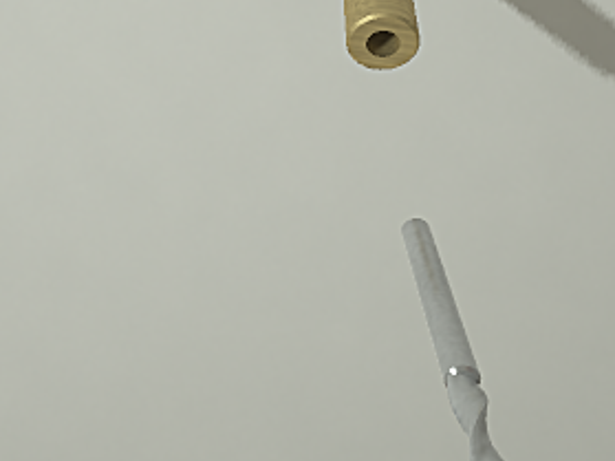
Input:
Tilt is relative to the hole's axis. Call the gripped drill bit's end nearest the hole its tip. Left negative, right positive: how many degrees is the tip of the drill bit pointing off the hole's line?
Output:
-6°
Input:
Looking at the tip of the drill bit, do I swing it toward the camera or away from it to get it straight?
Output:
Toward
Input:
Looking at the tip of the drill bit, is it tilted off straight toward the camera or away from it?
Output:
Away
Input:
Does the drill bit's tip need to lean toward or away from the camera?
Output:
It needs to lean toward the camera.
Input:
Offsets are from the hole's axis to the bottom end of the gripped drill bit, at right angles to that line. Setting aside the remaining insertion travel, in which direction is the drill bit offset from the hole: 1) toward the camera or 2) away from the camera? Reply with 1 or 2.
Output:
2
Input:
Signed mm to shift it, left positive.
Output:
1.1 mm
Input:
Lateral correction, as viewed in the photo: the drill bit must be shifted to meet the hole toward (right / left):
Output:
Left
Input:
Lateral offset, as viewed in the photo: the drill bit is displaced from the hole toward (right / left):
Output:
Right
